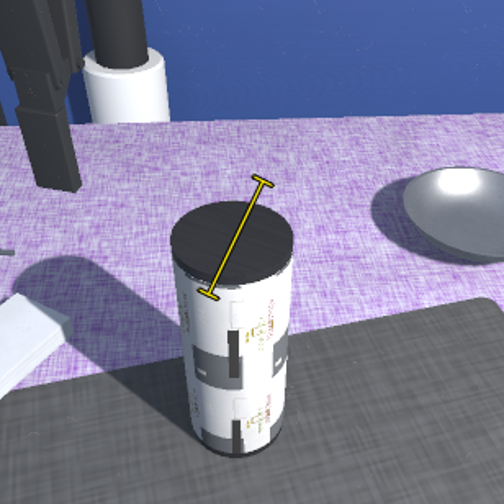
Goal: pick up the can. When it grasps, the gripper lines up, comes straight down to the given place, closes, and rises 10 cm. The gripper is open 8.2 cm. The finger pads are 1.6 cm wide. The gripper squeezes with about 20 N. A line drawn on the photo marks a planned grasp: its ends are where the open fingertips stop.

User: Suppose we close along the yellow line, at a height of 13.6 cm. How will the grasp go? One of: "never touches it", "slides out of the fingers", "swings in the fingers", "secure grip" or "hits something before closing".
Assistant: never touches it
